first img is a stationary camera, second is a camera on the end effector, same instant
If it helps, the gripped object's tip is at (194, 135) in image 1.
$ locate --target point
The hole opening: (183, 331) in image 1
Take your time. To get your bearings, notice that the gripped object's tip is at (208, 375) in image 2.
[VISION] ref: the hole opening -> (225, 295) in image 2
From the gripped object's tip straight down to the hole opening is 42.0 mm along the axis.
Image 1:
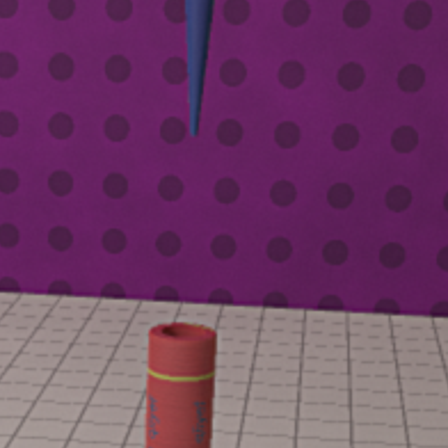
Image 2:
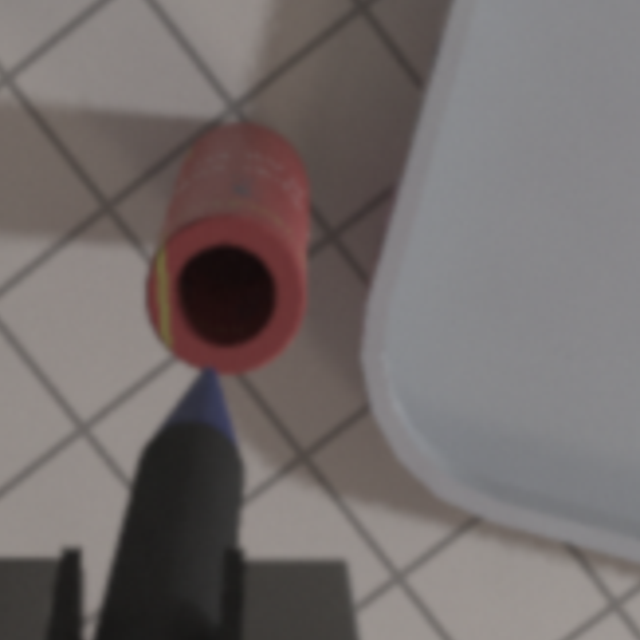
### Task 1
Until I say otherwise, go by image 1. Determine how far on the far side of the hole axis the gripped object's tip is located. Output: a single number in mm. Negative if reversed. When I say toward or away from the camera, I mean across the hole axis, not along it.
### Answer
-0.2
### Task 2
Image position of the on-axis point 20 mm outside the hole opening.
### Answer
(187, 240)
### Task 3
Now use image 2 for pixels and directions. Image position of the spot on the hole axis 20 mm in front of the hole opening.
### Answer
(219, 333)
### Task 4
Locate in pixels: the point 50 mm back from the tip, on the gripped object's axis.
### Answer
(182, 519)
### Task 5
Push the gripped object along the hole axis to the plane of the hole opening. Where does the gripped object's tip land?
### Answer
(223, 290)
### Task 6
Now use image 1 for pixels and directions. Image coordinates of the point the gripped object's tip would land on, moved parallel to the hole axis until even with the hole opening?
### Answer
(185, 331)
